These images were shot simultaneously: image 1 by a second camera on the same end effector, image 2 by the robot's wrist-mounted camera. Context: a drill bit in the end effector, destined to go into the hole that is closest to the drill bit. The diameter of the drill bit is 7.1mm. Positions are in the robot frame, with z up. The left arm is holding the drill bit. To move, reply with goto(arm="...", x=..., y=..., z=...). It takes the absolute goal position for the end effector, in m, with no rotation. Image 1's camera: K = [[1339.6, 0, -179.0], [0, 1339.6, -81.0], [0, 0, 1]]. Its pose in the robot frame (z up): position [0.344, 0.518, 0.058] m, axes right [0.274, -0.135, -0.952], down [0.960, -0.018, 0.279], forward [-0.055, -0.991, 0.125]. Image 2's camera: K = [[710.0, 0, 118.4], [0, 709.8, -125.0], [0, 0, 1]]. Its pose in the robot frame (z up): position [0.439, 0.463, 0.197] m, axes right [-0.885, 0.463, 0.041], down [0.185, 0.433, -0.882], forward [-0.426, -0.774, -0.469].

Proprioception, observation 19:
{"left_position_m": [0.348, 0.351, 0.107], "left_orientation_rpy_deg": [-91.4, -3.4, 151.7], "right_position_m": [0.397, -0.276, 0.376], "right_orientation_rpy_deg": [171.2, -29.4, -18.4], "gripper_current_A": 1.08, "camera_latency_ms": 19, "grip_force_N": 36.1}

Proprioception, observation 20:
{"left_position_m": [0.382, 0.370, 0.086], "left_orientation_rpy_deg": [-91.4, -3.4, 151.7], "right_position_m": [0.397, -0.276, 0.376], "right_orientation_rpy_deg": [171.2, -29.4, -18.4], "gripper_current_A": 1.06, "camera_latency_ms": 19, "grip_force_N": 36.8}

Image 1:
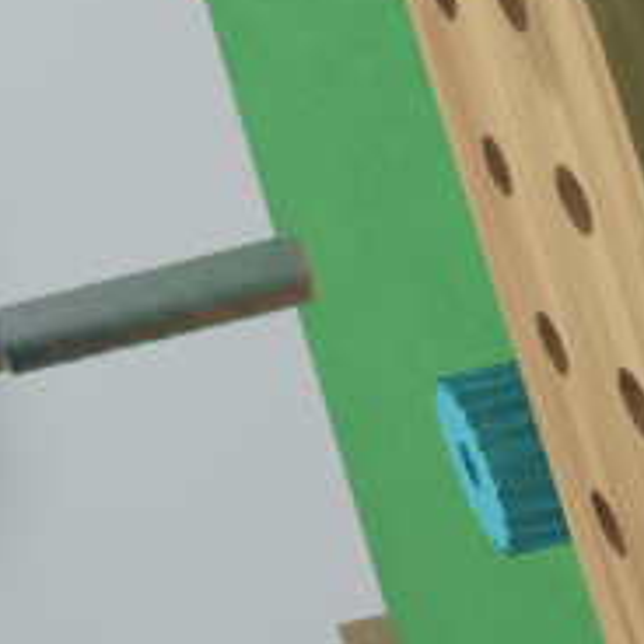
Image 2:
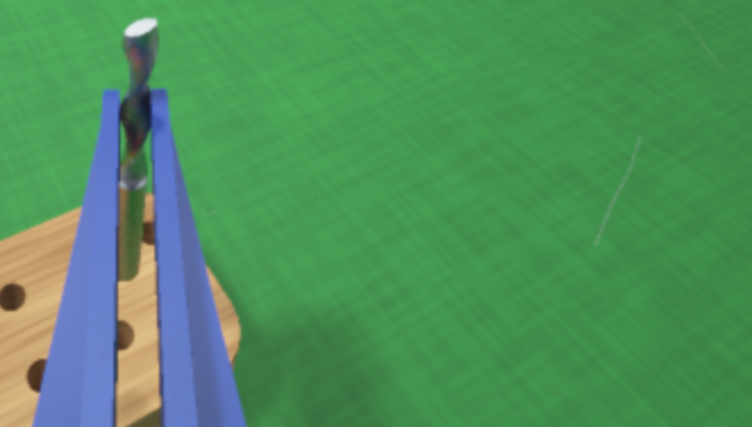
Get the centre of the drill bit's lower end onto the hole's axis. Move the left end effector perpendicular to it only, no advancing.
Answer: goto(arm="left", x=0.382, y=0.370, z=0.086)
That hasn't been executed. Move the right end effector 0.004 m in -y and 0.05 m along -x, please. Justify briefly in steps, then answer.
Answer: Now at [0.397, -0.276, 0.376]
Move by [-0.050, -0.004, 0.000]
x: 0.397 - 0.050 = 0.347
y: -0.276 - 0.004 = -0.280
z: 0.376 + 0.000 = 0.376
Answer: goto(arm="right", x=0.347, y=-0.280, z=0.376)
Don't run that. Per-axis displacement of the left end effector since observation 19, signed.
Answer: [0.034, 0.019, -0.021]
